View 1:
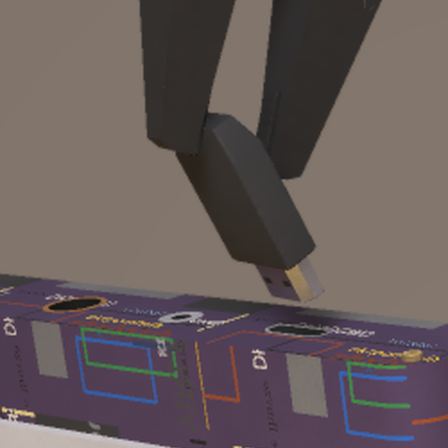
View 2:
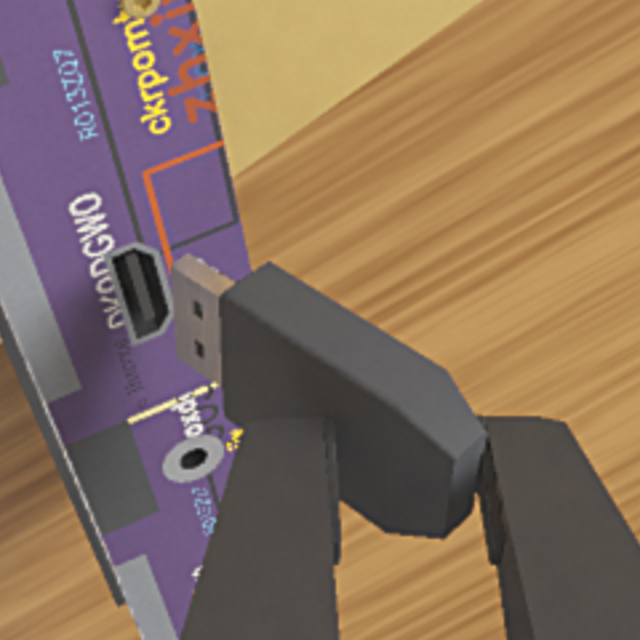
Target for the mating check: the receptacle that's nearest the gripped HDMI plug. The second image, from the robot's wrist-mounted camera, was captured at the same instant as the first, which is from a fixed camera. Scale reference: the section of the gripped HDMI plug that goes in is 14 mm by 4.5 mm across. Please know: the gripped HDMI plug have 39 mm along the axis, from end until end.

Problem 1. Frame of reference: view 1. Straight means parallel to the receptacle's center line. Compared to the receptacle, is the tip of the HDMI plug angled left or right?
Right.
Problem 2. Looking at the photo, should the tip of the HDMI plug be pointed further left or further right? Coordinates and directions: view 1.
It should be pointed further left.
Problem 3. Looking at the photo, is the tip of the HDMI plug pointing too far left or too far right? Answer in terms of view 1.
It's pointing too far right.
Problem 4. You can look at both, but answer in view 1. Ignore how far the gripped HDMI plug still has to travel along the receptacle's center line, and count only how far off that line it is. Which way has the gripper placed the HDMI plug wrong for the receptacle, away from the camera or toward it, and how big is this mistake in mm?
Toward the camera, 5.5 mm.
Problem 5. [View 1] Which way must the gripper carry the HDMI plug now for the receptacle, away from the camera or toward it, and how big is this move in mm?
Away from the camera, 5.5 mm.
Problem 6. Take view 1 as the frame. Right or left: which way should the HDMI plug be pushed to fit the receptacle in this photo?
It should be pushed to the left.
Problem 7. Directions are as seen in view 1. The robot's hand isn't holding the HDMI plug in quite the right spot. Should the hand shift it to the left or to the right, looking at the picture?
It should shift it to the left.
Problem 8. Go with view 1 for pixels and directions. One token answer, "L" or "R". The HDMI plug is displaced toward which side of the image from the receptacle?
R
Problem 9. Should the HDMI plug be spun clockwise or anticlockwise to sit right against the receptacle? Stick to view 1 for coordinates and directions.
anticlockwise
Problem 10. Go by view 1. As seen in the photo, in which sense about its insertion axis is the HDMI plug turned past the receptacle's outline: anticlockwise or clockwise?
clockwise
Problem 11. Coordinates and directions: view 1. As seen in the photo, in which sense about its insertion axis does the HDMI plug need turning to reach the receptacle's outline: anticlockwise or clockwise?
anticlockwise
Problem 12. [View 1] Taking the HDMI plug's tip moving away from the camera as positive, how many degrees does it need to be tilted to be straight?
-14°
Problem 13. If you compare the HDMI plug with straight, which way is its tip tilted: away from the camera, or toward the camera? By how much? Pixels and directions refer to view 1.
Away from the camera, 14 degrees
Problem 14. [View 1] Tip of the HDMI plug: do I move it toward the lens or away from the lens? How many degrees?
Toward the lens, 14°
